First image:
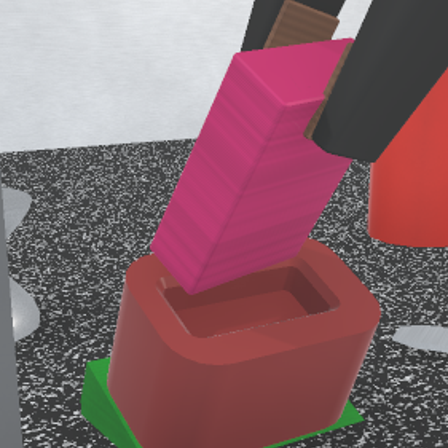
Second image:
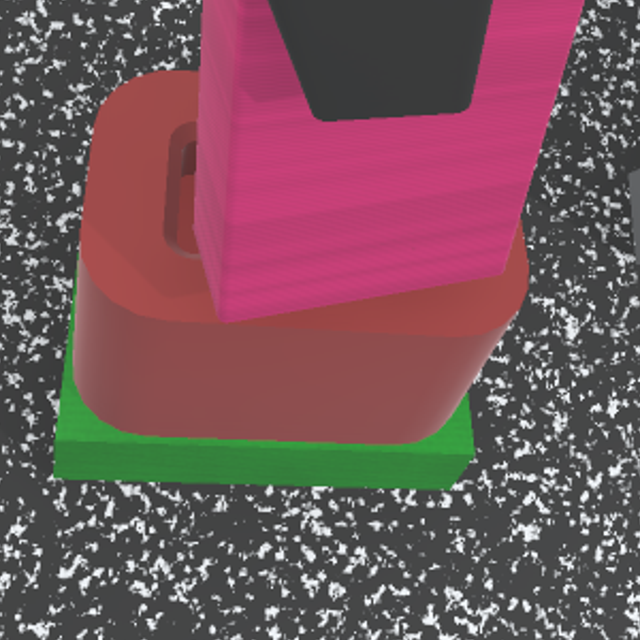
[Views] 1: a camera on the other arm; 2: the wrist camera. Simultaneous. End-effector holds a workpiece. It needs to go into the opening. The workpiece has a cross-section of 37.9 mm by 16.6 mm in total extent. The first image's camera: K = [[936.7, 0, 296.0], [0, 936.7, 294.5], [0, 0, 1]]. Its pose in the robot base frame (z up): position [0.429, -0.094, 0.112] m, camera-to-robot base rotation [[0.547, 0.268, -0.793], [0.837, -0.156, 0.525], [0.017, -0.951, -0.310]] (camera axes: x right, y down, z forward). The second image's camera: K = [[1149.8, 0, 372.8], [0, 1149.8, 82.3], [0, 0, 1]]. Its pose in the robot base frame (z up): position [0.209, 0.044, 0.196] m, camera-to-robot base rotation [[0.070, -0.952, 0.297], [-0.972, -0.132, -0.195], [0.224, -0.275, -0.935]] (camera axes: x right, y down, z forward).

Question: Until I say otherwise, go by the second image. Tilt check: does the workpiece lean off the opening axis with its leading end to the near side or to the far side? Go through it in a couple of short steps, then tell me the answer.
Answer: If it were straight, the workpiece would be seen about 34° from end-on
It's seen about 43° from end-on
Its tail end leans 43 - 34 = 9° to the far side, so its leading end points to the near side
=> near side

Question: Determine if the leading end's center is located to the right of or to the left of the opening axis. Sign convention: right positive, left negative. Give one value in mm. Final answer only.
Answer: 5.3

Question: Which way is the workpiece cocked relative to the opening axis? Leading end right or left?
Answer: right

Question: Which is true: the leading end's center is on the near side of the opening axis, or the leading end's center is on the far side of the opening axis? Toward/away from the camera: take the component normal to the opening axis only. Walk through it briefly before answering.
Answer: The second image: leading end at (349, 251), opening at (326, 197)
The first image: leading end at (225, 252), opening at (250, 293)
Let g be the gap along the axis, d the offset away from the second image's camera, and s the offset to the right in the second image
s ≈ 5.3 mm
In the second image it looks -5.7 mm out along the axis: 0.59 g + 0.81 d - 0.02 s = -5.7
In the first image it looks 8.2 mm out along the axis: 0.79 g - 0.57 d - 0.22 s = 8.2
Solving: g = 4.5 mm, d = -10.2 mm
=> near side

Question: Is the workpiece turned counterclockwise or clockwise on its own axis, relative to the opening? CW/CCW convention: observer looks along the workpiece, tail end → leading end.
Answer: counterclockwise

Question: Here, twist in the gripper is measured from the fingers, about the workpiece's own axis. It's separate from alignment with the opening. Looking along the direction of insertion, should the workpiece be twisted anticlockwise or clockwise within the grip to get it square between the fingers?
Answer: clockwise

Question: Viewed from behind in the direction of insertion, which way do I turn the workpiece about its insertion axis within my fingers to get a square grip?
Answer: Clockwise

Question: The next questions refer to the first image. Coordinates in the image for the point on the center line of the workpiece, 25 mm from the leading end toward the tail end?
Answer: (263, 178)

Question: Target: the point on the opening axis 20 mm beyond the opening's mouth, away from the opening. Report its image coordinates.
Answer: (269, 228)

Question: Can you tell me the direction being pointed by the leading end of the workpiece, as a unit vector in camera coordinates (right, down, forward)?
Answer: [-0.40, 0.65, 0.64]

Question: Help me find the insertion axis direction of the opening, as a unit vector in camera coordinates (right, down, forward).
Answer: [-0.25, 0.76, 0.60]

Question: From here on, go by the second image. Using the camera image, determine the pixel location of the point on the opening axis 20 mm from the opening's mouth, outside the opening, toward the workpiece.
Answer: (356, 107)

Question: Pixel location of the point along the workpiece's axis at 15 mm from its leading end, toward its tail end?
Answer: (362, 168)

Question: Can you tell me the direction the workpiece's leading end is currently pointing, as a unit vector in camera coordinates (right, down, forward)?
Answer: [-0.13, 0.77, 0.63]

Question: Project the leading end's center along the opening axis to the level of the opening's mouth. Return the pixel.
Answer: (342, 269)

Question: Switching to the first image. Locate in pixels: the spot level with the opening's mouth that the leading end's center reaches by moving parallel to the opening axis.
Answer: (222, 266)

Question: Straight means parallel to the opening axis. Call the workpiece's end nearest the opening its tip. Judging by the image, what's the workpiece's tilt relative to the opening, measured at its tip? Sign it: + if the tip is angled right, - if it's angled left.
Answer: -10°

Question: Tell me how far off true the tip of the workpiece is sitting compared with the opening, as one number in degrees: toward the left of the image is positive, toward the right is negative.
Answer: 10°
